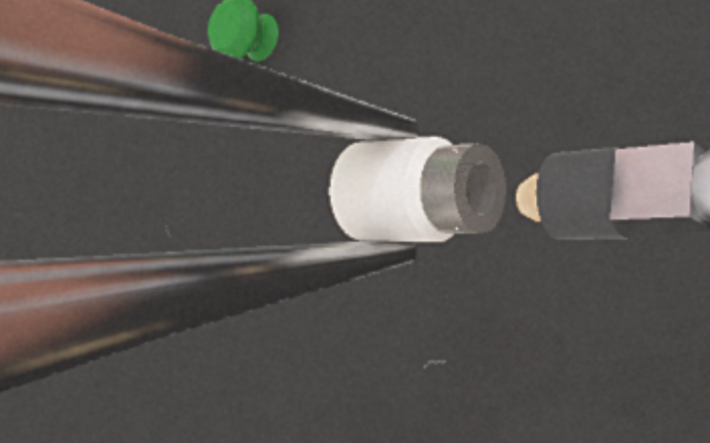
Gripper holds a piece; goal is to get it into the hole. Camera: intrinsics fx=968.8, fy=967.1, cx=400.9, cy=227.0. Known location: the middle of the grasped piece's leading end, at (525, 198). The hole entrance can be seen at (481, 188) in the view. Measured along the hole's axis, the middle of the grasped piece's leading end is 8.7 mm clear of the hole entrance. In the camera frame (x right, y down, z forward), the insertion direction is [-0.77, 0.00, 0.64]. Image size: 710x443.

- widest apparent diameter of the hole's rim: 52 px
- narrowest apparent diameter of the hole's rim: 30 px
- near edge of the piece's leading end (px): (516, 199)
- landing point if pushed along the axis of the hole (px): (480, 199)
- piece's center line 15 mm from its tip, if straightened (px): (611, 197)
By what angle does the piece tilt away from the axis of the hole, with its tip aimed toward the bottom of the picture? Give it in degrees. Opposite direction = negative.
2
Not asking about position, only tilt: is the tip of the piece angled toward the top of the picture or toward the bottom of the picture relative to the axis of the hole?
down
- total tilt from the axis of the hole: 2°
